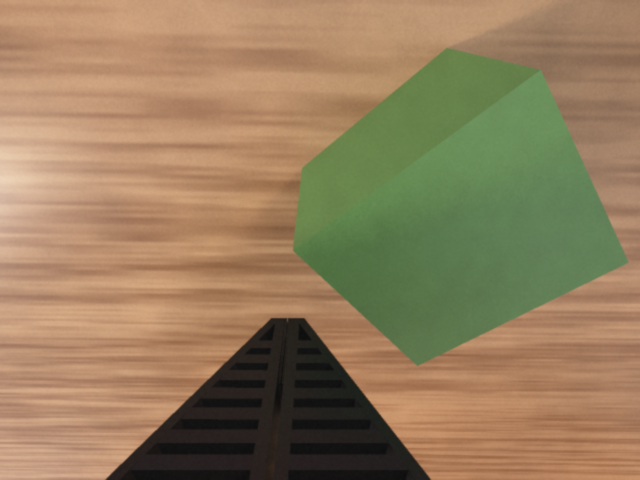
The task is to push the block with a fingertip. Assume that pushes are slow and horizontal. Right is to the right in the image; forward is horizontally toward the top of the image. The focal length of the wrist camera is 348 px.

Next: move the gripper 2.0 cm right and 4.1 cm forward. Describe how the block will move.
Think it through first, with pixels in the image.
The push goes from [288, 333] to [354, 232].
In the image, it goes mostly up.
The center of mass is at [432, 205]. Projected to the push's height, it's at [448, 232].
The push's line passes left of the center of mass.
Pushing up, left of the center of mass, turns it clockwise.
Answer: It slides, and turns clockwise by about 25° (seen from above).

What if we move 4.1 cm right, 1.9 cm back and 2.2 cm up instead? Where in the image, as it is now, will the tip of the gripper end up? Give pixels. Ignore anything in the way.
[412, 425]

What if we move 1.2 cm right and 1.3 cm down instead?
[324, 307]
